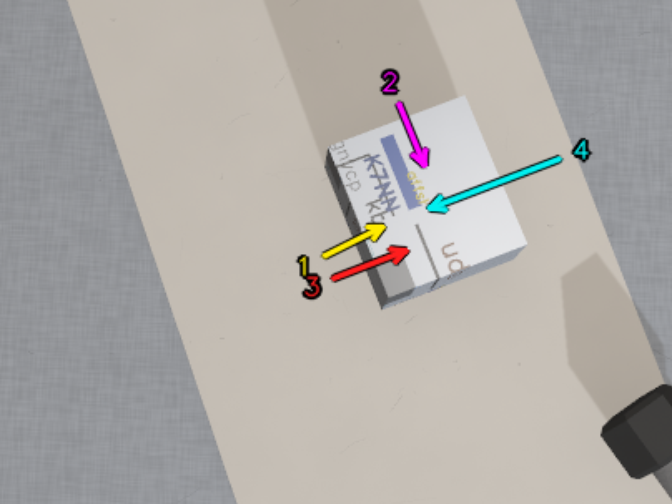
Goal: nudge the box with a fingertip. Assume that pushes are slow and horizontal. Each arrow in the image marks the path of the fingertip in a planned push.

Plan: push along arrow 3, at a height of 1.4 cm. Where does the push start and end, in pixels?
From (333, 278) to (405, 250)

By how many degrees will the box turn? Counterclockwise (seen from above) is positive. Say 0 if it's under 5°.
16
